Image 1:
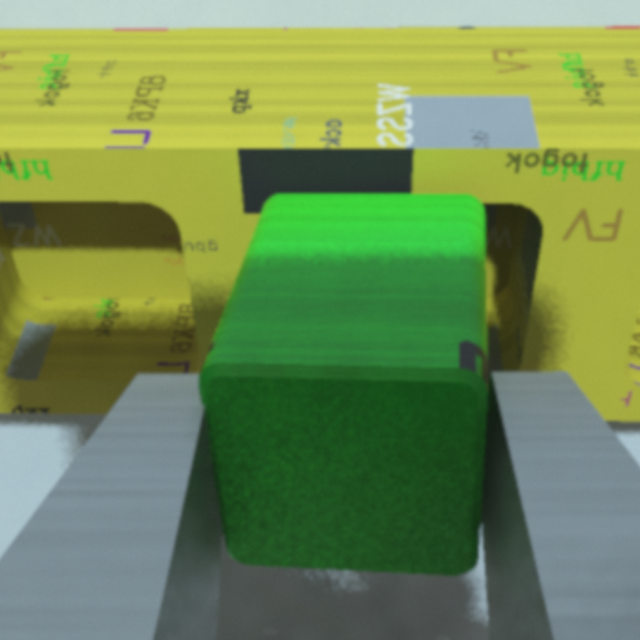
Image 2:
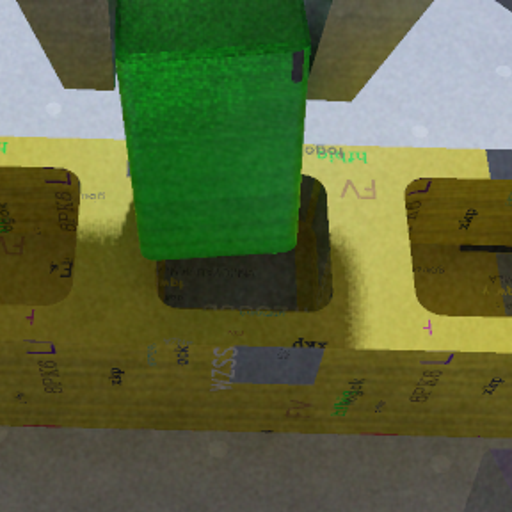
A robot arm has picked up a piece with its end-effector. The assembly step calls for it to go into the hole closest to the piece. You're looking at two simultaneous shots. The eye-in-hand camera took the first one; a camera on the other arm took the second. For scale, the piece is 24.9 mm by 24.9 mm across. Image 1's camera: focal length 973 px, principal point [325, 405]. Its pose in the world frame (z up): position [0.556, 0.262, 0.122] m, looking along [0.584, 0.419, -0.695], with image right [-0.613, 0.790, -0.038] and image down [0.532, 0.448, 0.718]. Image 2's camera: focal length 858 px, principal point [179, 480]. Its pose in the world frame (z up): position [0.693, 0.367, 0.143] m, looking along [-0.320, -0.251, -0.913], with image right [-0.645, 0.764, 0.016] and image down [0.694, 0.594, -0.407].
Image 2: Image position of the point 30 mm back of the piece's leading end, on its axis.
[209, 30]
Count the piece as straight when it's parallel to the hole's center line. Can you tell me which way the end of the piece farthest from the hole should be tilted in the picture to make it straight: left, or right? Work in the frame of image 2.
Right
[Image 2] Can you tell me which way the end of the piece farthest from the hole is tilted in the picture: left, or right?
Left
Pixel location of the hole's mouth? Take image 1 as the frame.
[414, 301]
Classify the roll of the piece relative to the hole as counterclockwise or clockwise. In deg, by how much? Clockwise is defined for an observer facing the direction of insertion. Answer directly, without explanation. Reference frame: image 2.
Counterclockwise, 3 degrees
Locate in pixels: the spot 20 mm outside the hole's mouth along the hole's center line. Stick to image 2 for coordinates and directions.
[255, 147]
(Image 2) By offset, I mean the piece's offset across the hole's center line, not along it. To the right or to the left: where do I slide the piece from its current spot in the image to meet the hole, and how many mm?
To the right, 5.2 mm
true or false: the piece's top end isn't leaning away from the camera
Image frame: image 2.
false
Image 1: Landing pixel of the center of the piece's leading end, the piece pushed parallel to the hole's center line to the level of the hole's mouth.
[375, 273]
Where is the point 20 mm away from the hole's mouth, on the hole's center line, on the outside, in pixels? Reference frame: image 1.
[418, 419]
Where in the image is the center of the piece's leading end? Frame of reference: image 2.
[215, 207]
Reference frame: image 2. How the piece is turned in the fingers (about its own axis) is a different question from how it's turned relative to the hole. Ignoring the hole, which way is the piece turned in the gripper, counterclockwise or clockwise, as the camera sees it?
It's turned counterclockwise in the gripper.
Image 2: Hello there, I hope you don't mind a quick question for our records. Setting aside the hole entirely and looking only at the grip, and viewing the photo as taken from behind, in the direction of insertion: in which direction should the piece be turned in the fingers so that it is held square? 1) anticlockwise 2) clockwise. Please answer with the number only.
2
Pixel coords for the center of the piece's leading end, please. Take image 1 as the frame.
[375, 287]
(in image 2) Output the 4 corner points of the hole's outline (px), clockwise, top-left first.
[159, 170], [325, 174], [334, 313], [154, 308]
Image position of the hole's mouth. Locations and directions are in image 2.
[243, 238]
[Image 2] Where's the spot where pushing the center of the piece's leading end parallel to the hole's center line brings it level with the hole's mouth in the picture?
[214, 217]
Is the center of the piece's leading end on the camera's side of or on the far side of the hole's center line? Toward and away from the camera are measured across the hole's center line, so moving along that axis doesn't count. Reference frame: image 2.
Far side
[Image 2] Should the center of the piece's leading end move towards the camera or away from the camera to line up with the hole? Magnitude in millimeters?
Towards, 3.8 mm
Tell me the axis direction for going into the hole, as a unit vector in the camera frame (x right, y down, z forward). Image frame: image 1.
[0.04, -0.72, 0.69]
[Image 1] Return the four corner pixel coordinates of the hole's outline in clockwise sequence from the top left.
[292, 202], [548, 203], [517, 385], [302, 383]
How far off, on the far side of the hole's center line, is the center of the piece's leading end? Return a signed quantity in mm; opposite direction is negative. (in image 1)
-4.5
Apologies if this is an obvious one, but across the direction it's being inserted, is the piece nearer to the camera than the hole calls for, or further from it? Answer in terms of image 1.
nearer
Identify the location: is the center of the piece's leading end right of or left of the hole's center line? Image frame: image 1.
Left
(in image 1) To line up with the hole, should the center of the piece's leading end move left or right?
Right
